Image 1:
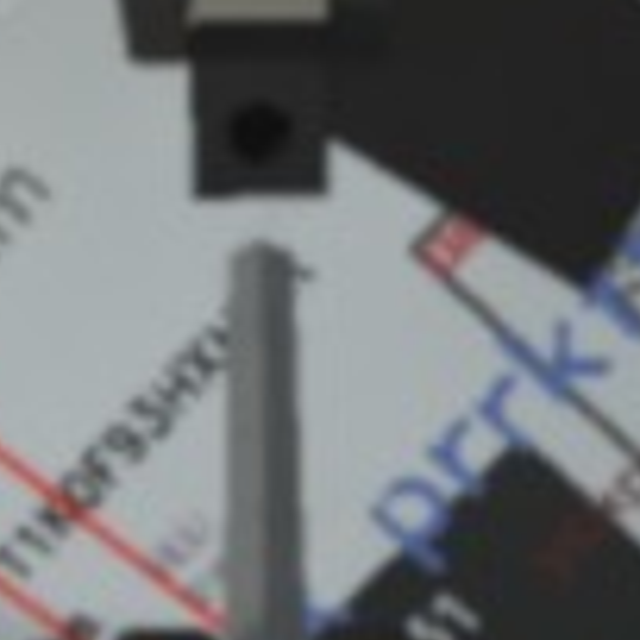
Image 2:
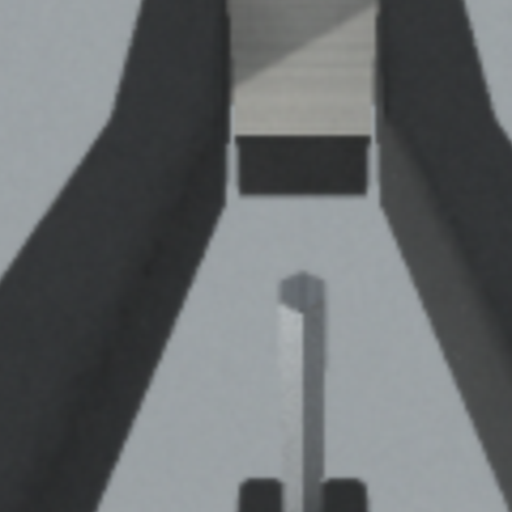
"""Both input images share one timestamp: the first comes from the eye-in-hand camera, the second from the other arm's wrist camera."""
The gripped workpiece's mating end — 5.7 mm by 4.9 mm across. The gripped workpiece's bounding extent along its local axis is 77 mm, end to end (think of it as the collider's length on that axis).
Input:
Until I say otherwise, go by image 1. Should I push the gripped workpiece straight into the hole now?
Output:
Yes. It's lined up and straight, so push it straight in.
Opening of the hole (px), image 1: [259, 133]
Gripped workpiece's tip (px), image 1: [261, 269]
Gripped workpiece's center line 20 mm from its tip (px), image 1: [262, 425]
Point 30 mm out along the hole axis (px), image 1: [261, 332]
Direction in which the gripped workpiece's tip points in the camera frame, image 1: [-0.02, -0.70, 0.71]
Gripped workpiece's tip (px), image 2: [302, 290]
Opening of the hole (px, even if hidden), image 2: [302, 148]
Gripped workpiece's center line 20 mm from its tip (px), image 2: [302, 398]
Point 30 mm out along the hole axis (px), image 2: [302, 338]
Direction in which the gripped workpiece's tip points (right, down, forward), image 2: [0.00, -0.76, -0.65]
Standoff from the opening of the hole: 21.4 mm
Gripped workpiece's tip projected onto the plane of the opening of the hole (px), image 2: [302, 148]
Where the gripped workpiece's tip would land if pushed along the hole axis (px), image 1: [259, 133]
